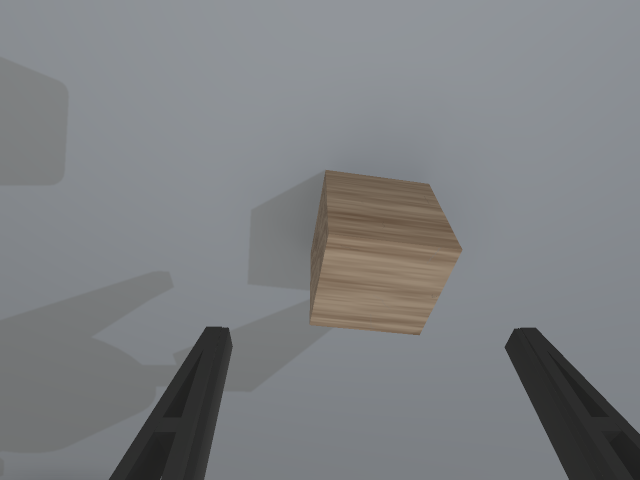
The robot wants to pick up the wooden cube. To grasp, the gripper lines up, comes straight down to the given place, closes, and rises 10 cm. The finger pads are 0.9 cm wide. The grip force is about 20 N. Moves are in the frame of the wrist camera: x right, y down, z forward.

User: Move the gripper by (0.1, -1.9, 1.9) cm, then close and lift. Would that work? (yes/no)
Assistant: yes

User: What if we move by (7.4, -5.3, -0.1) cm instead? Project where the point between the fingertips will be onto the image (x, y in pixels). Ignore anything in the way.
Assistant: (626, 155)

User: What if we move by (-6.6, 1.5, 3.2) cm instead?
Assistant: (185, 352)

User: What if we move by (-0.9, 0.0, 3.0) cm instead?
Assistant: (335, 315)

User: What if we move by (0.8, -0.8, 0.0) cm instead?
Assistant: (398, 309)

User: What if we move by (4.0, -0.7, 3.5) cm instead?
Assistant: (461, 295)

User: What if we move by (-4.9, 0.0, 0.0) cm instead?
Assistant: (203, 335)

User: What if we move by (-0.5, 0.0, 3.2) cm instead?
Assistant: (345, 314)
